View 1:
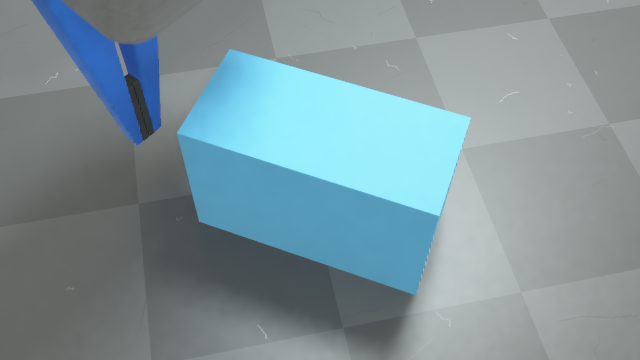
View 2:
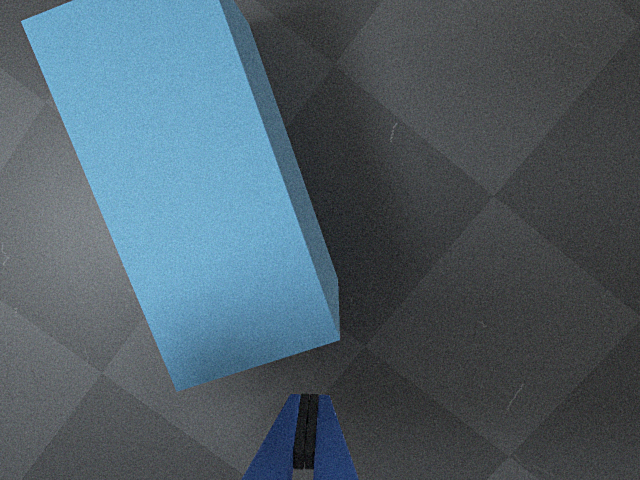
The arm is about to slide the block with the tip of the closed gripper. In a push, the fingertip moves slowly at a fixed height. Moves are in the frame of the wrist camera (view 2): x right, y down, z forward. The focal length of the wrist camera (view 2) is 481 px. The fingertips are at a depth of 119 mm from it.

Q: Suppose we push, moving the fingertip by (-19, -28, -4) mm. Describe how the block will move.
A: It slides, and turns clockwise by about 15° (seen from above).
